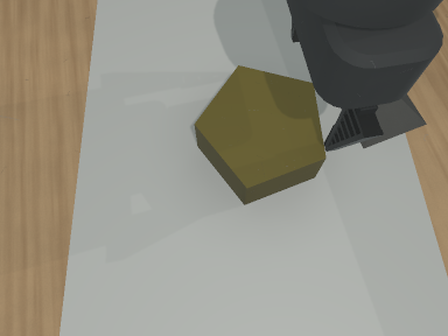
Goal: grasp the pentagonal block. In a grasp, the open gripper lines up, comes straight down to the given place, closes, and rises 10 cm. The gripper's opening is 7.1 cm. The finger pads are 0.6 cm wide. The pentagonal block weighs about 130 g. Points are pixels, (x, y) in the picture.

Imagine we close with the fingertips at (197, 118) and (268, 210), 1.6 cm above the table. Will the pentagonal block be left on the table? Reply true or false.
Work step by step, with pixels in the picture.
Way in: clear.
The fingers overlap it by 2.1 cm from their tips.
Width at the pads: 5.3 cm
Once gripped, the pads press on it about 20° from head-on.
Weight: about 130 g
Center of mass: (261, 133), 2.6 cm horizontally from the middle of where it's gripped
The pads can hold that.
Answer: false
